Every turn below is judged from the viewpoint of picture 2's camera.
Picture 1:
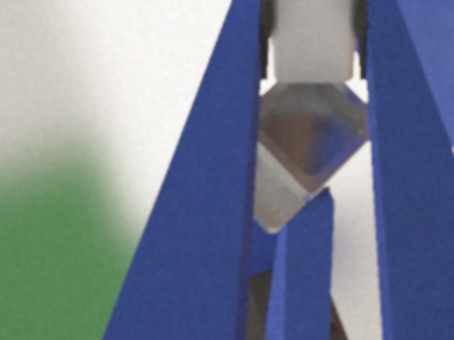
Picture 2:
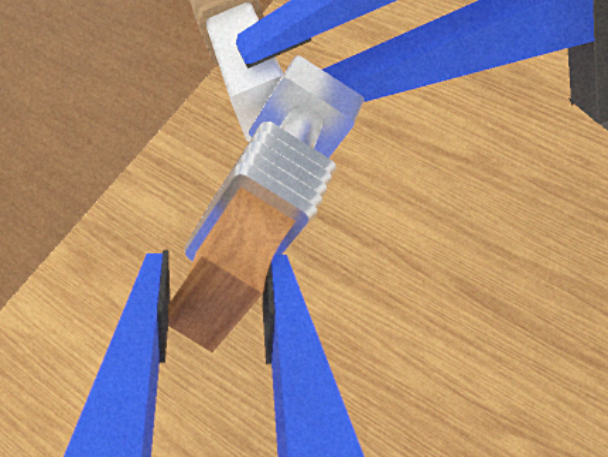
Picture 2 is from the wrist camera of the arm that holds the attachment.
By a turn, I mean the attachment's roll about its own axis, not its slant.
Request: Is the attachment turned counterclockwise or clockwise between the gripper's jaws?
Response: clockwise
